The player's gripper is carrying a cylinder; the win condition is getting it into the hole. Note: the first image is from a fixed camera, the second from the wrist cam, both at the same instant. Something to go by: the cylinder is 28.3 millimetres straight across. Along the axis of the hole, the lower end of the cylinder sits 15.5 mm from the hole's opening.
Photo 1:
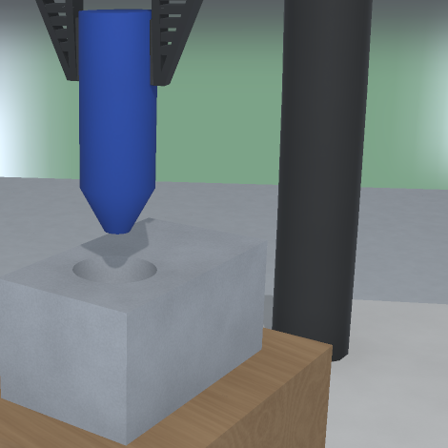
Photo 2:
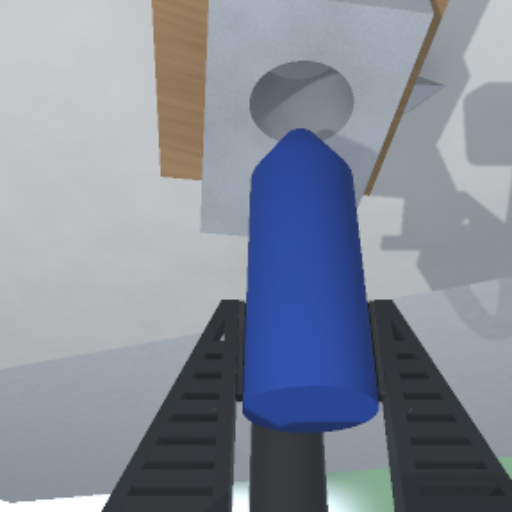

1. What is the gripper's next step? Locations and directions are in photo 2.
It's lined up and straight, so slide it straight in.

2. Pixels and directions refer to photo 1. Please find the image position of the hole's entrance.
[114, 269]

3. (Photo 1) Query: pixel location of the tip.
[117, 230]

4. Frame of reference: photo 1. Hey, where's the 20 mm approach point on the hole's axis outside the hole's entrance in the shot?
[114, 219]

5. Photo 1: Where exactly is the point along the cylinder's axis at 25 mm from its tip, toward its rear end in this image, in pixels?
[117, 166]

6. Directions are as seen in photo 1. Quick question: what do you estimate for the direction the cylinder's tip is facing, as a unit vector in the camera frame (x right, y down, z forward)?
[0.01, 0.96, 0.28]

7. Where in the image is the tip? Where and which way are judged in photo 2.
[299, 141]

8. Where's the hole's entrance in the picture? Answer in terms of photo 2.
[301, 106]

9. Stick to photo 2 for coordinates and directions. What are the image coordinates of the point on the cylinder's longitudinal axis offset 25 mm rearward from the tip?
[302, 205]

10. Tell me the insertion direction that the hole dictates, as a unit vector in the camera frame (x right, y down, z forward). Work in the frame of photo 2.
[0.00, -0.81, 0.59]

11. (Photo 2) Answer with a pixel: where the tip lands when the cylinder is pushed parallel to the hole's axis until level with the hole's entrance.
[298, 106]

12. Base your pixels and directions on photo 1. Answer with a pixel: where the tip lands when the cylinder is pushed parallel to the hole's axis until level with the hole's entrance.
[117, 269]
